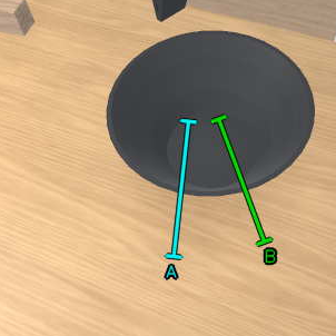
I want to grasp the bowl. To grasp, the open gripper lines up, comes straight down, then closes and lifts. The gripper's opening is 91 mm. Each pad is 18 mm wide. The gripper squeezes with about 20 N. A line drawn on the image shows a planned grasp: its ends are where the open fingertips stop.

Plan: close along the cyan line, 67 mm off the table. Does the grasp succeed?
No.
